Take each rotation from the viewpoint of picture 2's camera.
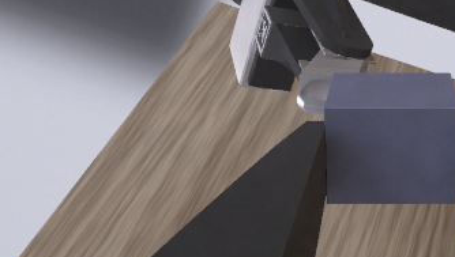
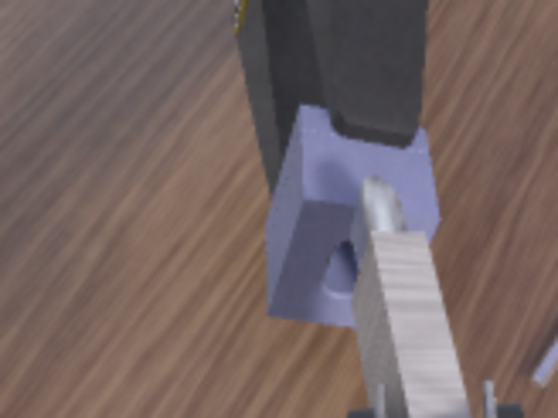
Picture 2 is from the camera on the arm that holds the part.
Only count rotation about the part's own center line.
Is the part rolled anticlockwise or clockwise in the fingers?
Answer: clockwise
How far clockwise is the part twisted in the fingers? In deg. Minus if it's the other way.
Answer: 15
